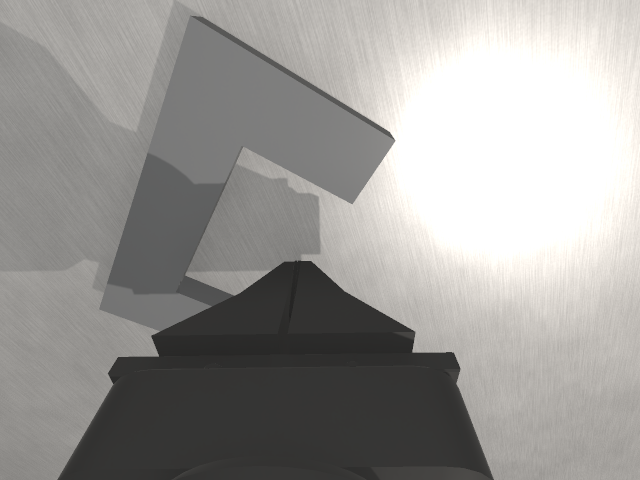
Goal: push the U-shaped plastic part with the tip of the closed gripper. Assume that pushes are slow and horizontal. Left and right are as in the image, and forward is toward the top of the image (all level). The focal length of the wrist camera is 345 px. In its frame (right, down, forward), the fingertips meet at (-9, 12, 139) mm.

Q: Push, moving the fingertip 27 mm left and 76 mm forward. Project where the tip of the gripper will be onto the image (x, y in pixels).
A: (195, 59)

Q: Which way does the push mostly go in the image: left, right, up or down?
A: up

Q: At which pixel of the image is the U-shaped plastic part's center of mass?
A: (211, 221)

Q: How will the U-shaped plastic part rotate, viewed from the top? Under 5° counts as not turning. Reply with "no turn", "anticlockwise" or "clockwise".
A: anticlockwise
